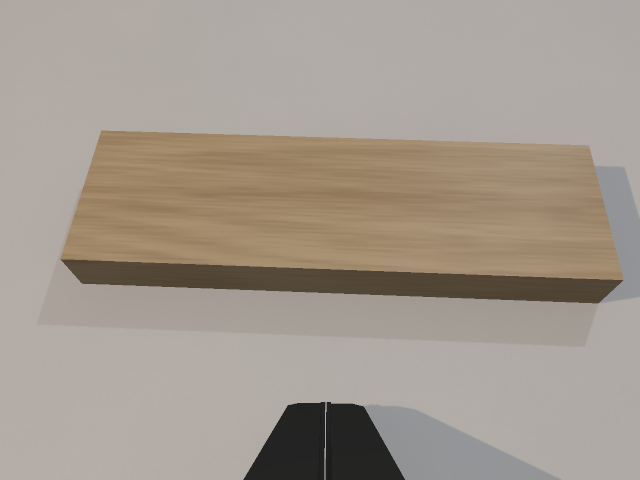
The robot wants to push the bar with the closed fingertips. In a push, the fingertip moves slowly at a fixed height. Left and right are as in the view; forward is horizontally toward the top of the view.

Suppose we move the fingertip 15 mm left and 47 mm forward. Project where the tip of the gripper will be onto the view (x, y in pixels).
[262, 210]

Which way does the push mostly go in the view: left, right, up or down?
up

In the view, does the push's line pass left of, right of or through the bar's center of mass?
Left of it

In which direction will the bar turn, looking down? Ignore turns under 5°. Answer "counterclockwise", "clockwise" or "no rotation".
clockwise
